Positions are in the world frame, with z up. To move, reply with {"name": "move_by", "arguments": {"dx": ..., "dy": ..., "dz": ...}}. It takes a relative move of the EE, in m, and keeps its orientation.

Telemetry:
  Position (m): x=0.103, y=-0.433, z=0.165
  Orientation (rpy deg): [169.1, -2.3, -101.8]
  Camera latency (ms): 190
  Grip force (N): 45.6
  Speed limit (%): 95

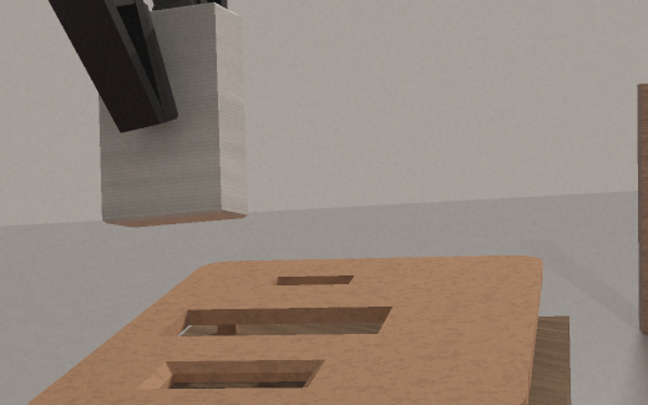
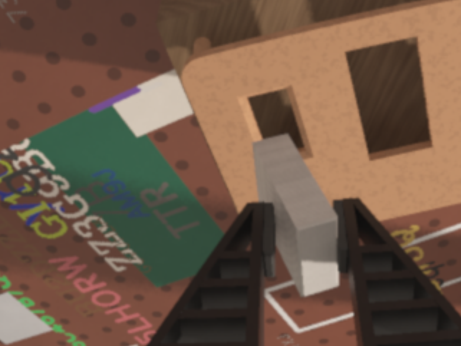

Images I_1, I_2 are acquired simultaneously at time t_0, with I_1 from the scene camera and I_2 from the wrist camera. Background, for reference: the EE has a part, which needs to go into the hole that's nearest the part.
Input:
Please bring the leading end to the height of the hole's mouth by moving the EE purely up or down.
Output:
{"name": "move_by", "arguments": {"dx": 0.000, "dy": 0.000, "dz": -0.027}}
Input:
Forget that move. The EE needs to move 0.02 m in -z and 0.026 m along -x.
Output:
{"name": "move_by", "arguments": {"dx": -0.026, "dy": 0.000, "dz": -0.020}}
